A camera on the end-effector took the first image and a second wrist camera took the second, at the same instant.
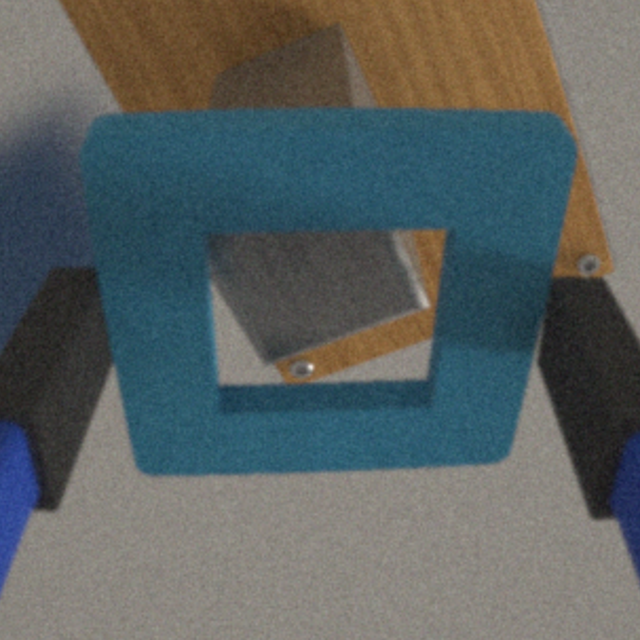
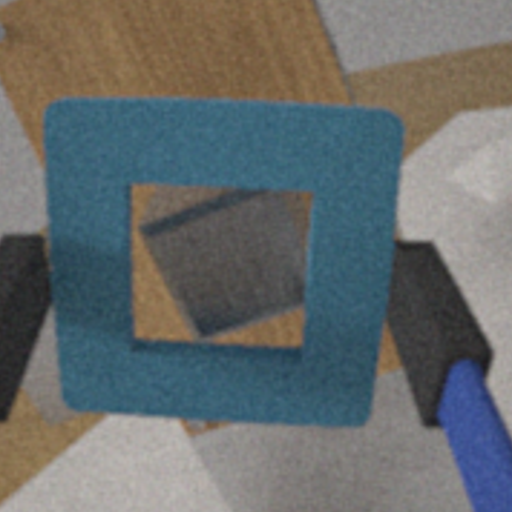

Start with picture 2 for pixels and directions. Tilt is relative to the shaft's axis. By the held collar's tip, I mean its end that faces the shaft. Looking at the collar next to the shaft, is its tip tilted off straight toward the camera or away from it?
Its tip is tilted off away from the camera.
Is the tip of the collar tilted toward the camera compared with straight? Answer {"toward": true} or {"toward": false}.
{"toward": false}
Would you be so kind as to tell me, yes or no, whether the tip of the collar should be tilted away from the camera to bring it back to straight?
No
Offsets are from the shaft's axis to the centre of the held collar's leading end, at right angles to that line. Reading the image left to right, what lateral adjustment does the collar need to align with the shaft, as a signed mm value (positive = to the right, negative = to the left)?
+2 mm
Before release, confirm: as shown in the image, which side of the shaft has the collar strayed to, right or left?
Left
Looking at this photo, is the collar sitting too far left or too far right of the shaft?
It's sitting too far left.
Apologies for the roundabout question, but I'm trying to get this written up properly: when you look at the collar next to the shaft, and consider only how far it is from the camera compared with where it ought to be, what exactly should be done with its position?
Move it farther from the camera
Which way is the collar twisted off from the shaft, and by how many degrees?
Clockwise, 24.3°
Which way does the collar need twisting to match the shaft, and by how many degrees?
Counterclockwise, 24.3°
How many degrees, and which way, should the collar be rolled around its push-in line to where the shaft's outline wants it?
24.3° counterclockwise.
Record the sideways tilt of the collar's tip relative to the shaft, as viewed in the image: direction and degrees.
Right, 1.8°
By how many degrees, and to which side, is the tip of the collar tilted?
1.8° to the right
